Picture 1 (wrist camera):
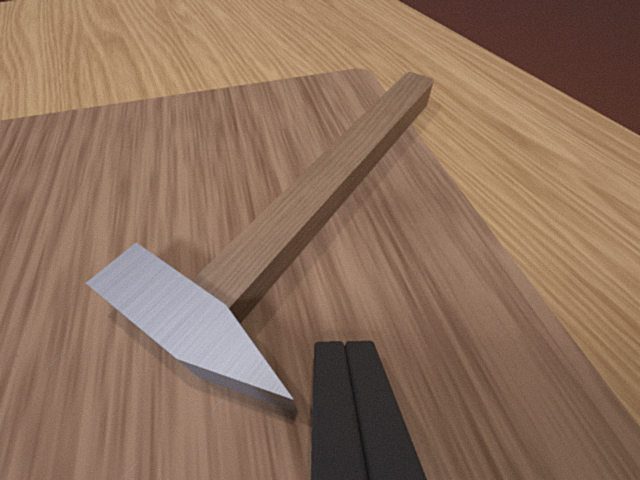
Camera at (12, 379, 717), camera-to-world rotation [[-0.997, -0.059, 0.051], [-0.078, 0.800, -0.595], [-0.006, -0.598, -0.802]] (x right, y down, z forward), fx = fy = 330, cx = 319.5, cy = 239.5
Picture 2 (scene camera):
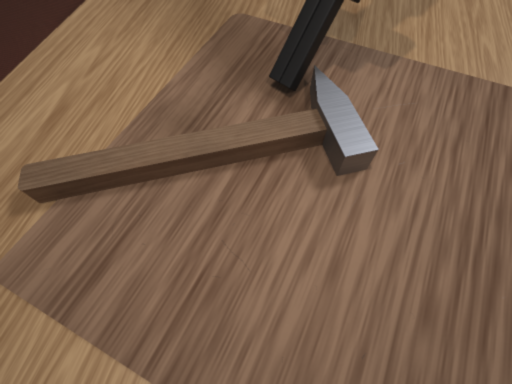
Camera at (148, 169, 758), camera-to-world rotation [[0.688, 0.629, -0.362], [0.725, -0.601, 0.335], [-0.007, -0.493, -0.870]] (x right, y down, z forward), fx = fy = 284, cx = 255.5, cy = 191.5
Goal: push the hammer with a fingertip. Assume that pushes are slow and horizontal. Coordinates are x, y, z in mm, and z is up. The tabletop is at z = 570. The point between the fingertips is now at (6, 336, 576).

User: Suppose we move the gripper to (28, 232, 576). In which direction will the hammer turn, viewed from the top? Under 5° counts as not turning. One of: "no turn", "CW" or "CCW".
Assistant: CCW
